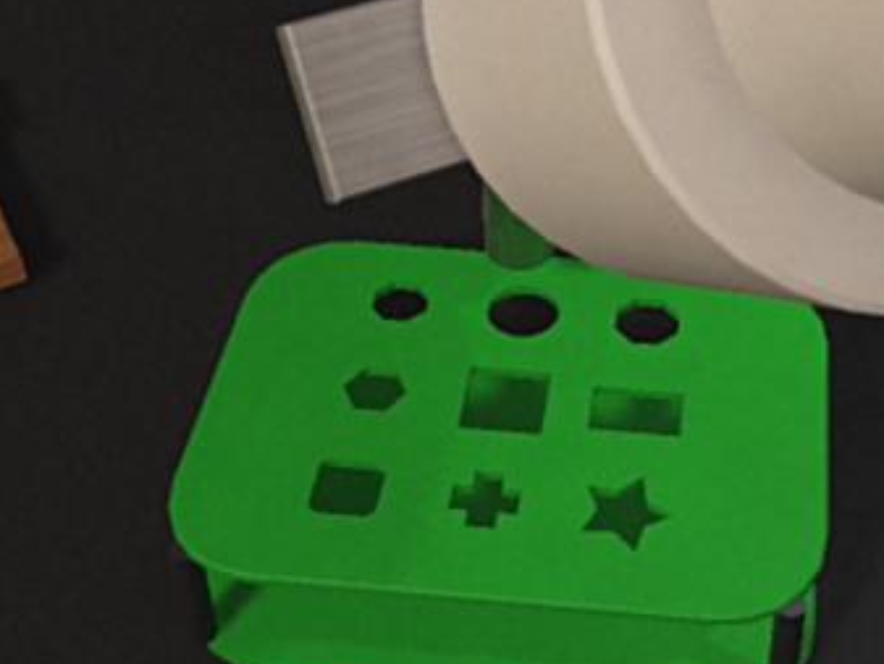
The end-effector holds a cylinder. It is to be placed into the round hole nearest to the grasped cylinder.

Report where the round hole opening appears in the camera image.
[523, 311]

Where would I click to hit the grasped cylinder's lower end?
[519, 248]

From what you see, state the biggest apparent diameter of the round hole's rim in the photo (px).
73 px

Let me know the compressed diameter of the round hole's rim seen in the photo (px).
51 px

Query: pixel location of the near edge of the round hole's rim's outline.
[524, 337]

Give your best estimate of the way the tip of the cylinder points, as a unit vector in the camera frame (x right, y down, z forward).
[-0.05, 0.74, 0.67]

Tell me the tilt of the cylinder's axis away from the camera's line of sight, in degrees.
43 deg

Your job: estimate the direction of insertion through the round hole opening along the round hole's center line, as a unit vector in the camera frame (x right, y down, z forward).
[-0.02, 0.79, 0.61]

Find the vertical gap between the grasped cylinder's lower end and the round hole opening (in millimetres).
14.9 mm

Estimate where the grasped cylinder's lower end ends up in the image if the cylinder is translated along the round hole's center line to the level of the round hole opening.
[521, 308]

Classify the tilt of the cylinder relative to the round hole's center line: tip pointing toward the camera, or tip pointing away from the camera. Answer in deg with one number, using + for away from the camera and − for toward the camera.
4

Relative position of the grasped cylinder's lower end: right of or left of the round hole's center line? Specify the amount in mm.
left, 0.4 mm
